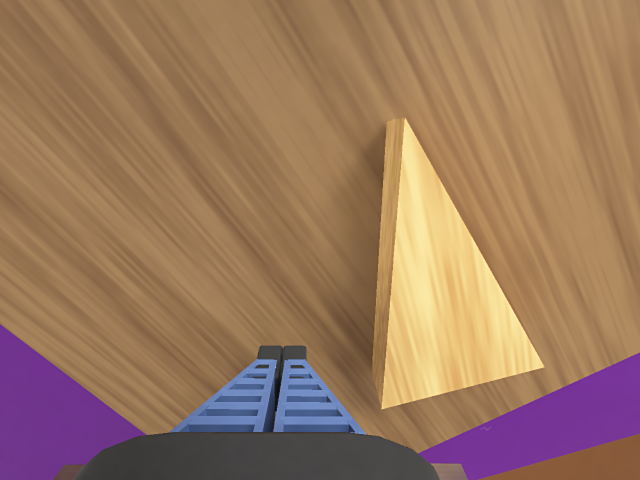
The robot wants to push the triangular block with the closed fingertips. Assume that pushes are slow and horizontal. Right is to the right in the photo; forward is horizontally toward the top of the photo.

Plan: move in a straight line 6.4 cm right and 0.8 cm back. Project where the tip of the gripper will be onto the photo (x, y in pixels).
[434, 374]

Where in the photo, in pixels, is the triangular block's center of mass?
[435, 303]

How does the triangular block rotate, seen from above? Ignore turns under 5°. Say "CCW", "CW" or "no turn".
CCW

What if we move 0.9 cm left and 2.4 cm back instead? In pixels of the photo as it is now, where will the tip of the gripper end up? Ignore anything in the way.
[265, 405]

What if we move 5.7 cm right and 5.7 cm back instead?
[406, 451]

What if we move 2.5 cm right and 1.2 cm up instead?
[345, 384]

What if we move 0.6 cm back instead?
[283, 372]
